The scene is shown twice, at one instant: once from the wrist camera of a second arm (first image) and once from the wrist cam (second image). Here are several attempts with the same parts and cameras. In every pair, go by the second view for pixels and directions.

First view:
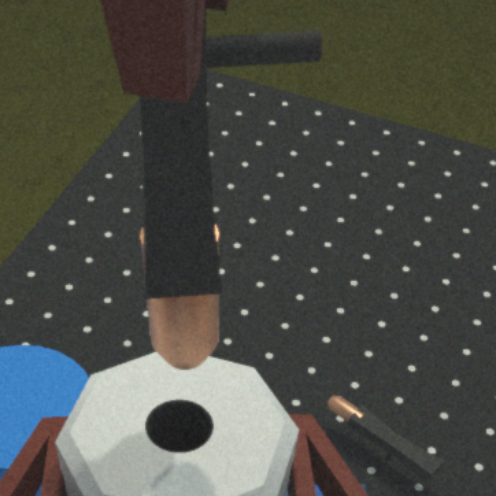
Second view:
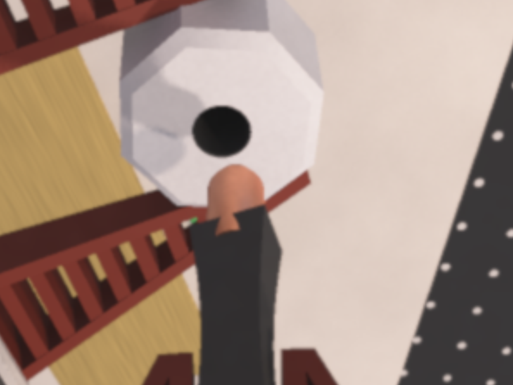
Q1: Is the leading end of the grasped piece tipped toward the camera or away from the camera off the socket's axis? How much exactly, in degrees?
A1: Away, 2.2 degrees
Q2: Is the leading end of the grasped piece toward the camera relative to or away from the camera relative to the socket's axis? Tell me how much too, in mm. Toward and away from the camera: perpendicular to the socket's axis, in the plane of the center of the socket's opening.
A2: 0 mm

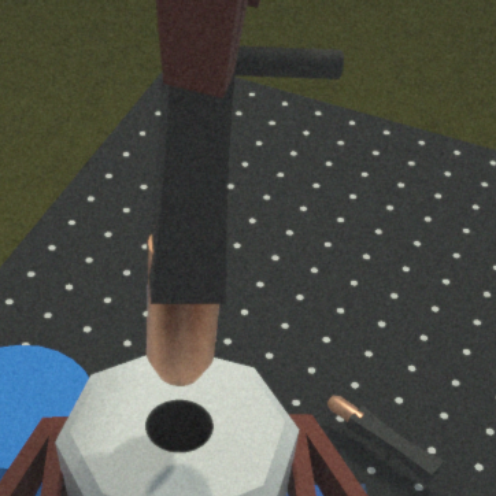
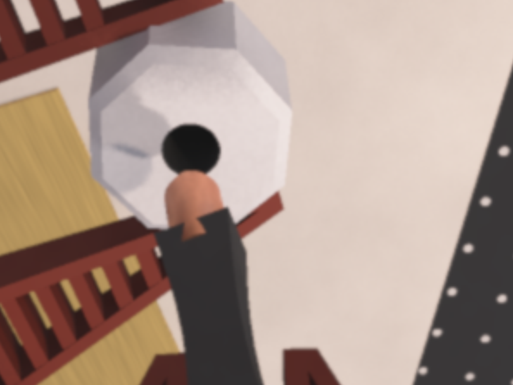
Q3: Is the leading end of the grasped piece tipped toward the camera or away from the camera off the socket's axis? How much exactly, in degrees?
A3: Toward, 1.0 degrees
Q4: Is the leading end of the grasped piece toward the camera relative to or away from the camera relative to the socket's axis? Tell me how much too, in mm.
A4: 0 mm
